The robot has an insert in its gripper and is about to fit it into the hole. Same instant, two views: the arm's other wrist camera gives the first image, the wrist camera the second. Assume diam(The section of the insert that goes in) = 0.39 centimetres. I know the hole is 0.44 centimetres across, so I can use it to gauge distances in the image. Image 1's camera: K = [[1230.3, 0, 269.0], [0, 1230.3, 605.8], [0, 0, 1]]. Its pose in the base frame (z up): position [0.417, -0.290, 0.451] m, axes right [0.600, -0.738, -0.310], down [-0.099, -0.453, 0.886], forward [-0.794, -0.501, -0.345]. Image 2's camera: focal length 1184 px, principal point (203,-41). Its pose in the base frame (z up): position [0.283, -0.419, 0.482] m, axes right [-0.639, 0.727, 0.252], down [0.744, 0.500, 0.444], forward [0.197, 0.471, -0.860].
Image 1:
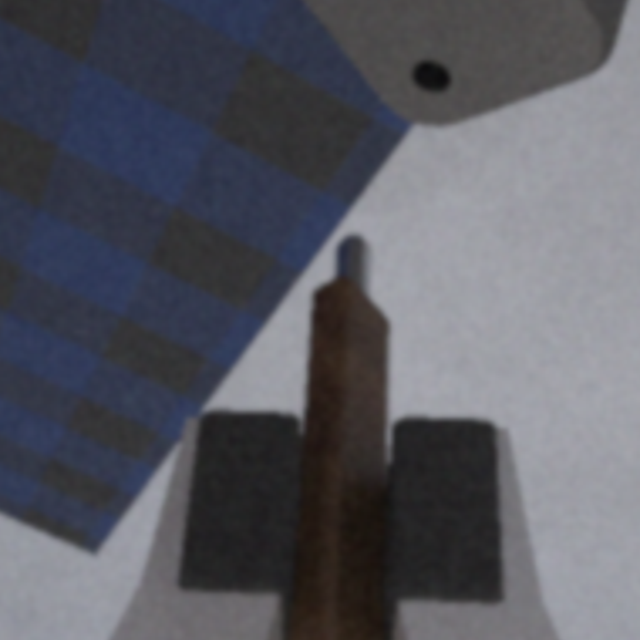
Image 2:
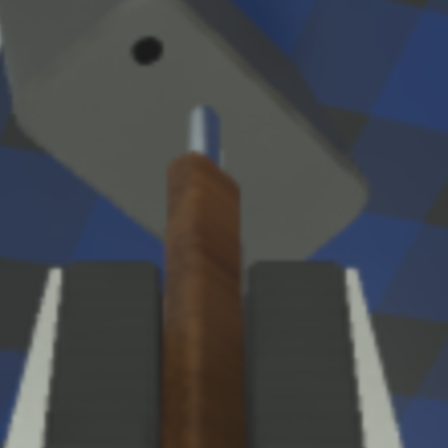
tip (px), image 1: (354,243)
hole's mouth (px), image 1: (431,77)
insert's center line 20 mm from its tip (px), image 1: (348,383)
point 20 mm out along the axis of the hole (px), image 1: (379,221)
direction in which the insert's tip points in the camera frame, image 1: [0.07, -0.83, 0.55]
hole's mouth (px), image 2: (147,51)
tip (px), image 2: (203,112)
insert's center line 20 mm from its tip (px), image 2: (204,251)
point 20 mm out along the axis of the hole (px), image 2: (182,136)
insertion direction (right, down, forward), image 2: [-0.25, -0.44, 0.86]
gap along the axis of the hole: 20.7 mm
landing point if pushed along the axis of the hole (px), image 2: (164,26)
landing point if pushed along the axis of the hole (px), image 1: (407,96)
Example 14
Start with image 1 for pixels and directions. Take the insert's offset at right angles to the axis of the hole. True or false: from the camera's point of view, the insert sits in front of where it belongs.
False
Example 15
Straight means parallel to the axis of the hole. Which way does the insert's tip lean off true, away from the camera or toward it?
Away
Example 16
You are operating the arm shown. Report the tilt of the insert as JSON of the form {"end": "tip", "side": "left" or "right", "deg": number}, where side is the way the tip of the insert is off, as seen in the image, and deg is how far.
{"end": "tip", "side": "left", "deg": 12}
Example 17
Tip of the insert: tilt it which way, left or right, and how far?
12° to the right
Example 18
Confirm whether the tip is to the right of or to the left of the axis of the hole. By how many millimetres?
1.7 mm left
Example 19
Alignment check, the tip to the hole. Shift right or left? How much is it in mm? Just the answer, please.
1.7 mm right
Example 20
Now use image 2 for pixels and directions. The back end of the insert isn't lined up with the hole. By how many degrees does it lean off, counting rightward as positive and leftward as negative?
-17°
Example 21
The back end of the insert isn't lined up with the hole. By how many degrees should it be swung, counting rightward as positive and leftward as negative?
+17°
